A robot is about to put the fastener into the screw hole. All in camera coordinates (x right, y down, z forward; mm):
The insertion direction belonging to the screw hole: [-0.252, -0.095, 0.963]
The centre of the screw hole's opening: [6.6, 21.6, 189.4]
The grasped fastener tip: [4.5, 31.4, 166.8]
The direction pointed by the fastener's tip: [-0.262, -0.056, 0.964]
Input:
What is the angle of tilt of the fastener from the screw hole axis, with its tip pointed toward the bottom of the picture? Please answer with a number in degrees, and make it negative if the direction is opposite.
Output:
+2
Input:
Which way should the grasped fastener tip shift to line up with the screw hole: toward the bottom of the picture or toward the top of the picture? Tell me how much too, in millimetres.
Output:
up, 7.5 mm
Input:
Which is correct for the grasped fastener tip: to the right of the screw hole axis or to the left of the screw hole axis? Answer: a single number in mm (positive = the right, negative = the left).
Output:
-7.9
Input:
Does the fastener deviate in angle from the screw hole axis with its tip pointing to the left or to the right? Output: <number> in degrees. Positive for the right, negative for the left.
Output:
-1
